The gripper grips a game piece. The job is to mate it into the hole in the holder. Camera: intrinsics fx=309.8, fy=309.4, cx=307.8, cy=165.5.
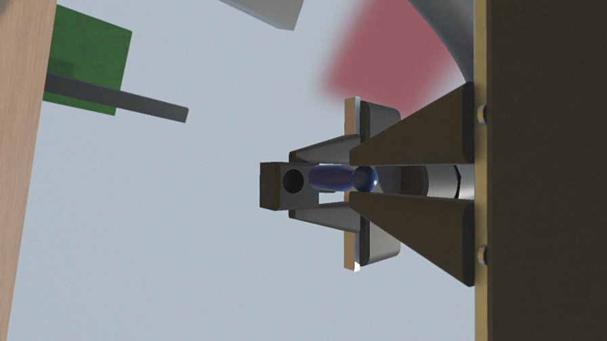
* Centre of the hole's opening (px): x=293, y=181
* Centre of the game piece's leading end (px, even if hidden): x=318, y=177
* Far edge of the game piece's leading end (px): x=327, y=177
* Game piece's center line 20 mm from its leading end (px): x=343, y=178
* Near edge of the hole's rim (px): x=282, y=180
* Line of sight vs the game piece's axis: 34.3 deg
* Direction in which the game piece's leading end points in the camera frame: [-0.54, 0.01, 0.84]
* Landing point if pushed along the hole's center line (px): x=293, y=176
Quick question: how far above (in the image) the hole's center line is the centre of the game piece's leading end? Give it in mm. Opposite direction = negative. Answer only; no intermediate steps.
2.7
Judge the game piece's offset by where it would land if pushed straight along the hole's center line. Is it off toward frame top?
Yes
